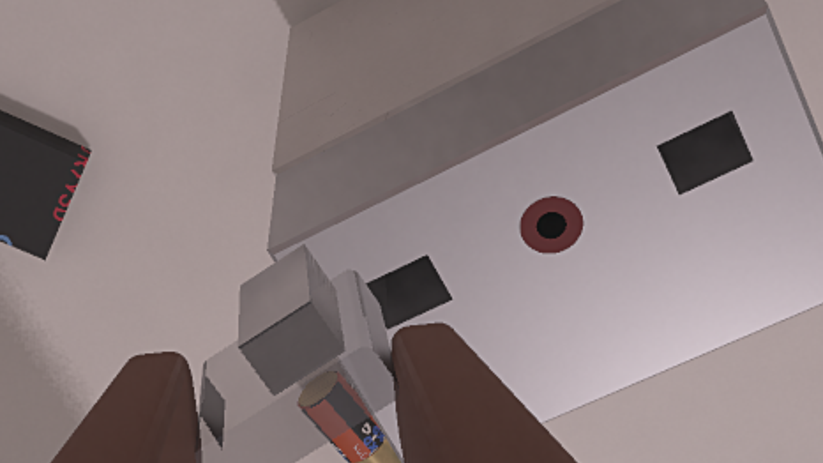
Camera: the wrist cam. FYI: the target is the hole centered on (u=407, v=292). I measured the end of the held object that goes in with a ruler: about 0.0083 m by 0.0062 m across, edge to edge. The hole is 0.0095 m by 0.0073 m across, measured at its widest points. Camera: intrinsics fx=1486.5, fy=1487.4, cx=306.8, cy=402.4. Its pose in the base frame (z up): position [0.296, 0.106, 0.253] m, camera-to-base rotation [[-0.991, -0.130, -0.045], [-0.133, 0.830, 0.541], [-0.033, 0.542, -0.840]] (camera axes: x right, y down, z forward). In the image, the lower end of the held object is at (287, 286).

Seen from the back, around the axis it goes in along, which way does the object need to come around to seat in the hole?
Clockwise

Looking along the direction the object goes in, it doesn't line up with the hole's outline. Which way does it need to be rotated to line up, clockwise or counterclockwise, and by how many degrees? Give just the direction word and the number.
clockwise 4.4

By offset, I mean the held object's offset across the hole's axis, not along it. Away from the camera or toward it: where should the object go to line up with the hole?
Away from it

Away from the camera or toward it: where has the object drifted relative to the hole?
Toward it

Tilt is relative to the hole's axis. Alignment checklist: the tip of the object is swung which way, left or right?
left

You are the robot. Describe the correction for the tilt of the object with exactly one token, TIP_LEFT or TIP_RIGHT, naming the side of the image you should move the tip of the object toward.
TIP_RIGHT

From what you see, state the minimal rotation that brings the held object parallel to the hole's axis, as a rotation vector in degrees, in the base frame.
[-11, 2, 0]

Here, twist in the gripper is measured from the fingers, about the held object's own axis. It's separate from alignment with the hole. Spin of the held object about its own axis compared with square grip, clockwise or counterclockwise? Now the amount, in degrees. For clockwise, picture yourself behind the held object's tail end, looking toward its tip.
Counterclockwise, 27.8 deg

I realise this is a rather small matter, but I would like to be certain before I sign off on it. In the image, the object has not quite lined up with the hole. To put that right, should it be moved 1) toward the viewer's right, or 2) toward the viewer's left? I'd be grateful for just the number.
1

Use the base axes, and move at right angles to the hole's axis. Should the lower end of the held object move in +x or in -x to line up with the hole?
-x

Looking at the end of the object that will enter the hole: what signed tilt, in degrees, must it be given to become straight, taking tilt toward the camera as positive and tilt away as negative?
10.5°

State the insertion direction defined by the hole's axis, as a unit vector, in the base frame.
[0.00, 0.00, -1.00]

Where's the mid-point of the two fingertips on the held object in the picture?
(295, 395)

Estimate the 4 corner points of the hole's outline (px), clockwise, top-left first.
(360, 285), (427, 254), (453, 299), (387, 330)

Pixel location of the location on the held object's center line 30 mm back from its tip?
(294, 389)

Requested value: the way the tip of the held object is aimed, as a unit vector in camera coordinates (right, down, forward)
[-0.03, -0.38, 0.92]

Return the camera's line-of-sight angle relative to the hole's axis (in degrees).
28.6 deg

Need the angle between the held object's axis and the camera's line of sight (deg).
17.8 deg

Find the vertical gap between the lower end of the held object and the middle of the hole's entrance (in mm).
25.2 mm

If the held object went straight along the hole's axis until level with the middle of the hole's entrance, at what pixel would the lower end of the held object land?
(296, 188)

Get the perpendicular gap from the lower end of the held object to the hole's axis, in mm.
20.0 mm
